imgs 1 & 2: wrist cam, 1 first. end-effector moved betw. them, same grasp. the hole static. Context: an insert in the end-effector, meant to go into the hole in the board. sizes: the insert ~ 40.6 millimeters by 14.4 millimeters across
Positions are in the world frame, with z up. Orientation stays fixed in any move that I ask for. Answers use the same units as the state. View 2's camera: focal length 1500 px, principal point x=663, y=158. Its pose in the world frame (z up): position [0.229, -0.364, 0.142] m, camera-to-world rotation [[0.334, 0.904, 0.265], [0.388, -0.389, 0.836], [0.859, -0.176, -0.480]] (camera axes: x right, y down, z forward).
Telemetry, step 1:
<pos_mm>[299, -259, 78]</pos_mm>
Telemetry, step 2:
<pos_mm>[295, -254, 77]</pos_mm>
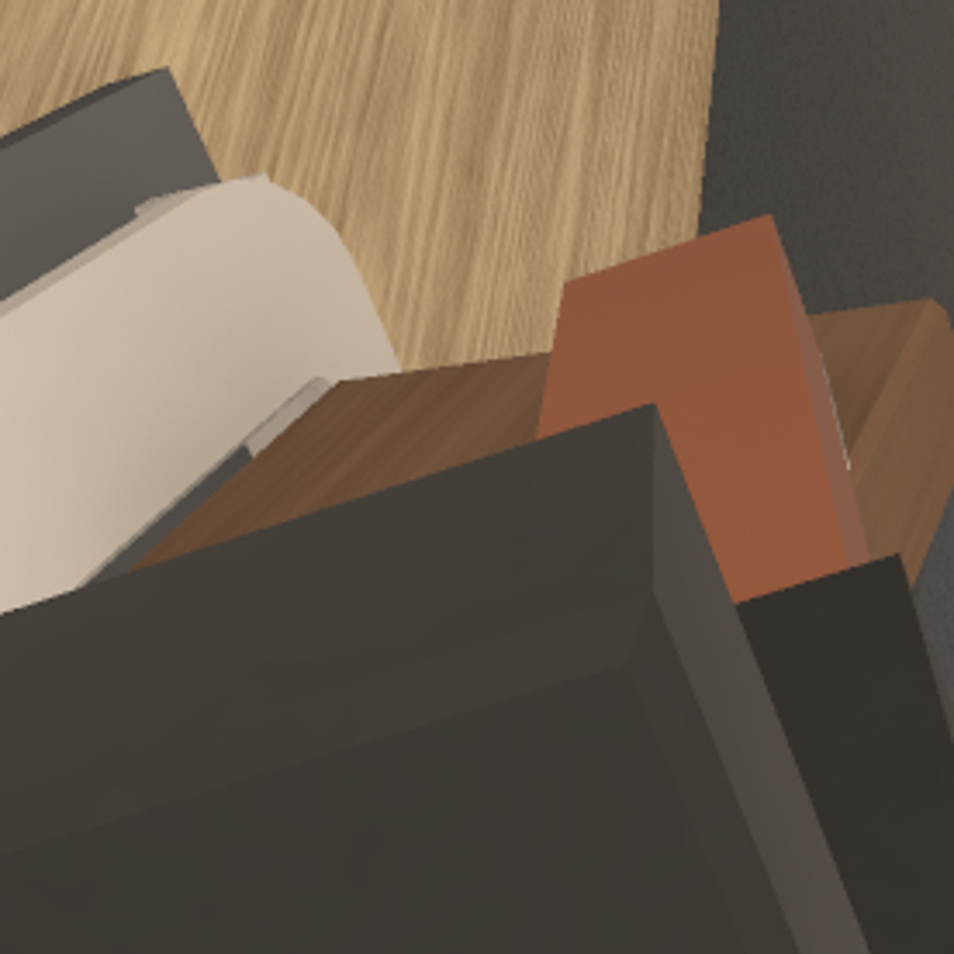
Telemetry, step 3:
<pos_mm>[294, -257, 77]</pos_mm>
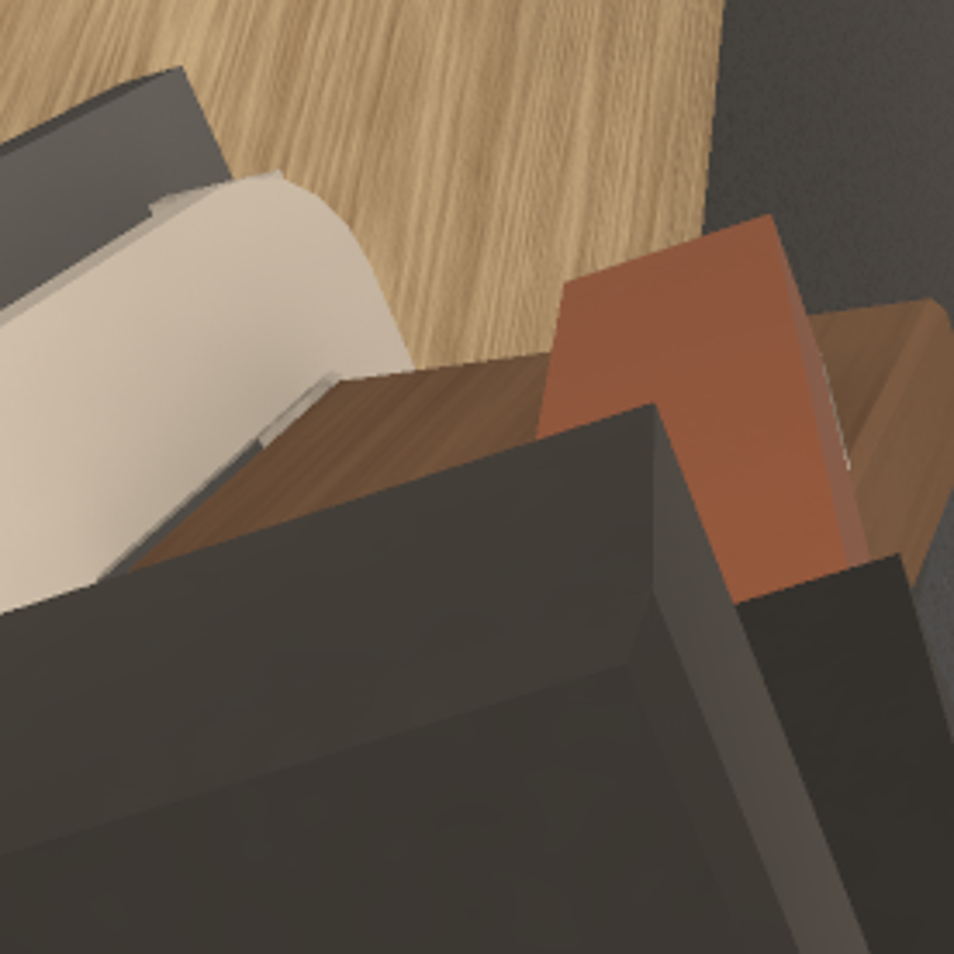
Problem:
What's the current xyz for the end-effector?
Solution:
[294, -257, 77]
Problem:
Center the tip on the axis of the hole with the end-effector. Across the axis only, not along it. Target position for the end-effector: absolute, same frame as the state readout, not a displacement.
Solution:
[294, -257, 77]
